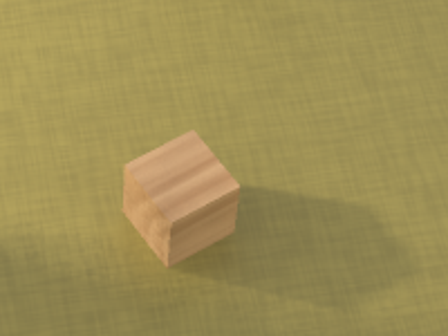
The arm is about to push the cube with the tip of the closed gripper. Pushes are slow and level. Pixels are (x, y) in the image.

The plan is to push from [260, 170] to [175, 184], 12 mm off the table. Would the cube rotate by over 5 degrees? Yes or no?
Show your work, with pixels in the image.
In the image, it goes mostly left.
The center of mass is at [180, 199]. Projected to the push's height, it's at [179, 204].
The push's line passes above the center of mass.
Pushing left, above the center of mass, turns it counterclockwise.
Answer: Yes
